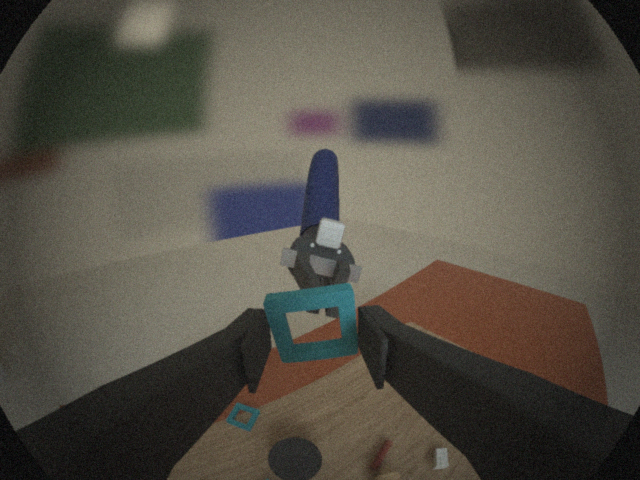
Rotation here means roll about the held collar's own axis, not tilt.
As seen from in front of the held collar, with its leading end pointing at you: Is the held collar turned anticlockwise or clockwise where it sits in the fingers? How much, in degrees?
clockwise, 7.3°

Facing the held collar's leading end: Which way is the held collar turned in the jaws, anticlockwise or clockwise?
clockwise
